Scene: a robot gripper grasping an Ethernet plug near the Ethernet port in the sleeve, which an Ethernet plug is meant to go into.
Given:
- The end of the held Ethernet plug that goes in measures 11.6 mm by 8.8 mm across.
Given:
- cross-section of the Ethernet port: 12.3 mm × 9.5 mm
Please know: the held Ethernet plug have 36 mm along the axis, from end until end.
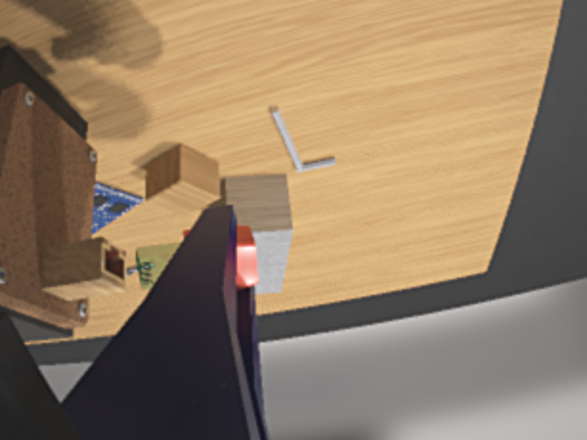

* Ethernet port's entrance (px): (114, 264)
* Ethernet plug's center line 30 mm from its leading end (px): (234, 256)
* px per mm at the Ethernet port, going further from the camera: 1.6
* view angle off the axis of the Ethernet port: 59°
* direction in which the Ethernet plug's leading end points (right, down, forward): [-0.97, 0.12, -0.19]
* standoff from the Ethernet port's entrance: 9.7 mm
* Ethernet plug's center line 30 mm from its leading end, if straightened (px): (229, 252)
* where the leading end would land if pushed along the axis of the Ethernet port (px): (112, 273)
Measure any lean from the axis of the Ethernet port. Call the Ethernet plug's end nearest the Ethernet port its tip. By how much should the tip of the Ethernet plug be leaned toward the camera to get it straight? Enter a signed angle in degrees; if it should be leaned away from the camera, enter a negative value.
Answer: -21°
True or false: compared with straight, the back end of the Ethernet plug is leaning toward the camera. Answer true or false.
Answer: false
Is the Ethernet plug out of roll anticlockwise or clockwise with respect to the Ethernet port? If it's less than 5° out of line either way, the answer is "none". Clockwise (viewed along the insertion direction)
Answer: clockwise
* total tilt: 22°
